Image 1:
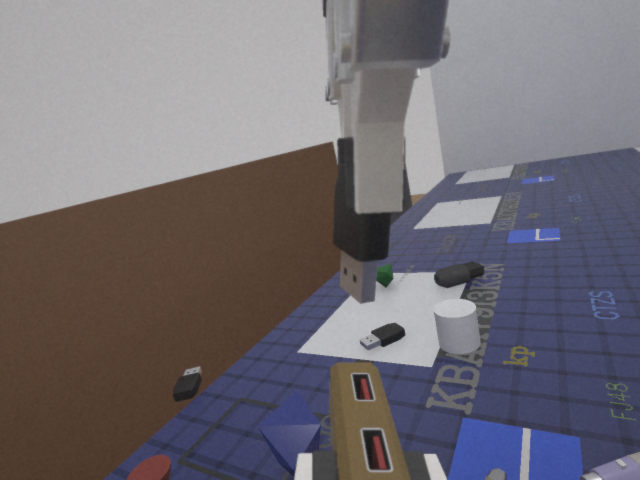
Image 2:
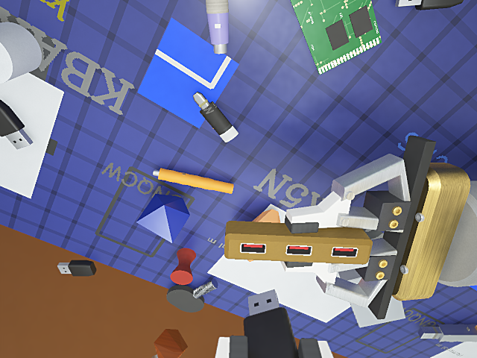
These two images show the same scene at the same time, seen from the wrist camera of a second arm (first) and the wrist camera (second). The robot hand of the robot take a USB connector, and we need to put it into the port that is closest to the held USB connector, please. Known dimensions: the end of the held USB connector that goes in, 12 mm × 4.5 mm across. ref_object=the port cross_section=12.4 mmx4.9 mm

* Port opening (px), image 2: (253, 248)
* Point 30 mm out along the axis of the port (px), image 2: (256, 289)
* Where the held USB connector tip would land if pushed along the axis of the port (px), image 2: (258, 254)
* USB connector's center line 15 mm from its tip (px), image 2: (267, 325)
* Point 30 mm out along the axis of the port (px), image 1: (368, 290)
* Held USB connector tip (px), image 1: (356, 293)
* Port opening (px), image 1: (362, 386)

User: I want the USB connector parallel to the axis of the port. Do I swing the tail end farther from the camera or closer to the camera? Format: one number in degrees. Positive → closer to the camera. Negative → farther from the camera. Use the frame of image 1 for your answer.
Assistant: -2

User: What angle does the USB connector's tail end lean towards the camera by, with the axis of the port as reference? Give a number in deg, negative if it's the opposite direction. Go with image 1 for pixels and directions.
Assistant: 2
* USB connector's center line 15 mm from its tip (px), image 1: (359, 239)

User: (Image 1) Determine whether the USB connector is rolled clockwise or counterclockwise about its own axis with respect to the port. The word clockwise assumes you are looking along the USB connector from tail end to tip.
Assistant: Counterclockwise

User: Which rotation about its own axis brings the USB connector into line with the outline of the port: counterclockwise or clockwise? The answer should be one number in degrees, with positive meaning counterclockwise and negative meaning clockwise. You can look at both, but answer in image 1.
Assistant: -21
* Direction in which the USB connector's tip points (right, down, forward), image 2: [-0.04, -0.35, 0.94]

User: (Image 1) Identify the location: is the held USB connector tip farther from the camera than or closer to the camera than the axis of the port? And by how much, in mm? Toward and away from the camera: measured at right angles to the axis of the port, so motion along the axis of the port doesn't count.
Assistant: 3.3 mm closer

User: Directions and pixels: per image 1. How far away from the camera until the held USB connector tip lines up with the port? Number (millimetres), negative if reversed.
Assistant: 3.3
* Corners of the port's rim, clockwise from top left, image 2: (241, 243), (265, 244), (264, 252), (240, 251)
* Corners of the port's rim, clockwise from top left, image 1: (351, 373), (367, 374), (374, 400), (356, 400)

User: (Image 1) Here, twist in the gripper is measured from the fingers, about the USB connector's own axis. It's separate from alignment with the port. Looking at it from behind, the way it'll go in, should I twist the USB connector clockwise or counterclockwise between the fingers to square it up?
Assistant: clockwise
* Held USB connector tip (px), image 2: (262, 296)
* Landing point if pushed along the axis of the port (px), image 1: (351, 392)
